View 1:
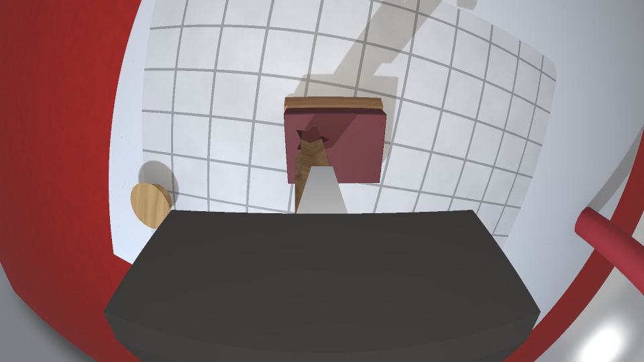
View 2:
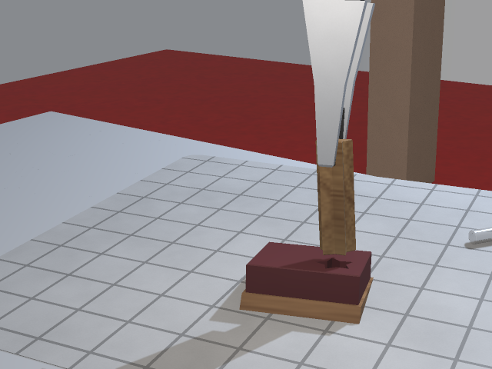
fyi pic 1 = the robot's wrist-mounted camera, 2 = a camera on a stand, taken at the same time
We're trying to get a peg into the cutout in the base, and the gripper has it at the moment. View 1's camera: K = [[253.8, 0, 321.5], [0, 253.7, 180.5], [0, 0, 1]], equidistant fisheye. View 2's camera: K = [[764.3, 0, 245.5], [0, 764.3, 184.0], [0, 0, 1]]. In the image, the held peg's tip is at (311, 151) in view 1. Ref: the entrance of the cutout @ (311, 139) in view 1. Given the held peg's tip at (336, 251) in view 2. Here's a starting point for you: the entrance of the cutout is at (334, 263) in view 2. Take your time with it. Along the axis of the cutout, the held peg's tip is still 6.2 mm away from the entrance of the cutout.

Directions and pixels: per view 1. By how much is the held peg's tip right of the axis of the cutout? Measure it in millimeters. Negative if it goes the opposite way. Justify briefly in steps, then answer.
Leading end at (311, 151), cutout at (311, 139)
Gap along the axis ≈ 6.2 mm
Pushed straight in, it lands at (311, 148)
Its miss has a component of 0.8 px right
Scale that way ≈ 1.4 px/mm
Offset = 0.8 / 1.4 = 0.6 mm
Answer: 0.6

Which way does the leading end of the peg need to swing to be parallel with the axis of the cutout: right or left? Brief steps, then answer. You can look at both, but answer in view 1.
Leading end at (311, 151)
20 mm back along its center line: (313, 164)
If it were straight, that would be at (310, 164)
The difference has a component of 2.4 px right
At about 1.59 px/mm, that's 2.4 / 1.59 = 1.5 mm
Its tail end leans asin(1.5 / 20) = 4° that way, so its leading end points left
Answer: right

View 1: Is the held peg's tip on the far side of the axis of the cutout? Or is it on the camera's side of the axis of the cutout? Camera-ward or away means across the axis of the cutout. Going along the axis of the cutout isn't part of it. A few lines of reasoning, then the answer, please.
View 1: leading end at (311, 151), cutout at (311, 139)
View 2: leading end at (336, 251), cutout at (334, 263)
Let g be the gap along the axis, d the offset away from view 1's camera, and s the offset to the right in view 1
s ≈ 0.6 mm
In view 1 it looks 8.4 mm out along the axis: 0.34 g + 0.94 d = 8.4
In view 2 it looks 7.9 mm out along the axis: 0.96 g + 0.29 d + 0.07 s = 7.9
Solving: g = 6.2 mm, d = 6.7 mm
Answer: far side

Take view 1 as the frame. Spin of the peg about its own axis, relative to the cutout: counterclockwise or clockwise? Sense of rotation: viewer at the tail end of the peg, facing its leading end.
clockwise
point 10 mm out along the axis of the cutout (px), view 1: (310, 144)
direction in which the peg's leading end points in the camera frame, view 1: [-0.09, -0.49, 0.87]
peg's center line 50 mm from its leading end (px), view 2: (334, 175)
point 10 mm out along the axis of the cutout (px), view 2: (335, 248)
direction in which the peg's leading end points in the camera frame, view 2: [0.06, 0.98, 0.17]
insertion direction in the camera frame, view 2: [-0.02, 0.98, 0.20]
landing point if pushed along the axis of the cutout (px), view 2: (336, 260)

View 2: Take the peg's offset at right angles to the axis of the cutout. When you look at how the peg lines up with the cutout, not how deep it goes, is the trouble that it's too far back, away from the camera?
Yes
